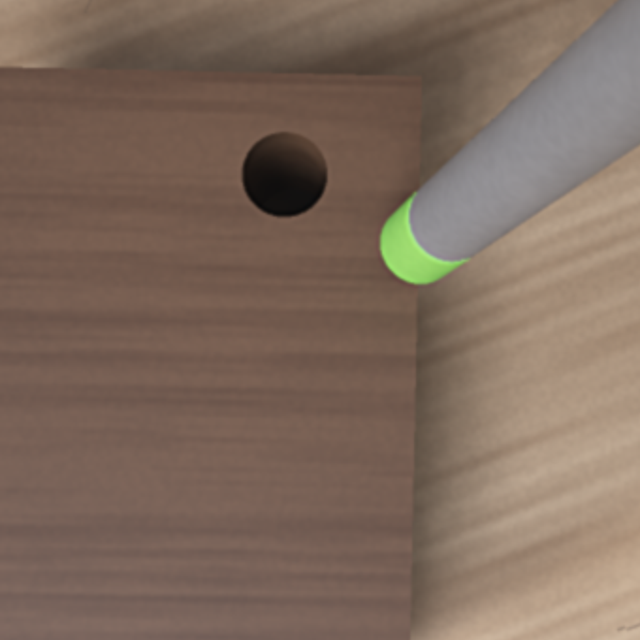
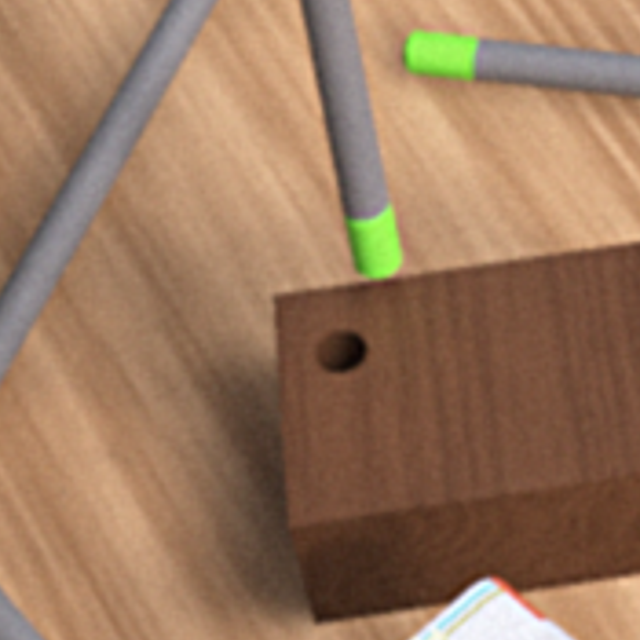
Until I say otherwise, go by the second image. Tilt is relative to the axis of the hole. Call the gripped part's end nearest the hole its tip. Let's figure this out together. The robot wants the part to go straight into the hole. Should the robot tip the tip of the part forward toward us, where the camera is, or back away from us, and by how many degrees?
Back away from us, 10 degrees.

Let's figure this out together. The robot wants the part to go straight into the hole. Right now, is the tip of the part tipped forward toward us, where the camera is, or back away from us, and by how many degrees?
Forward toward us, 10 degrees.

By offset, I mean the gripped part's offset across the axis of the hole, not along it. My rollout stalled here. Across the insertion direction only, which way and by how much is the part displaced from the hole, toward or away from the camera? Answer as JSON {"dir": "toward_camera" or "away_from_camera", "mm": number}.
{"dir": "away_from_camera", "mm": 11.6}

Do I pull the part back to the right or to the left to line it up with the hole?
left
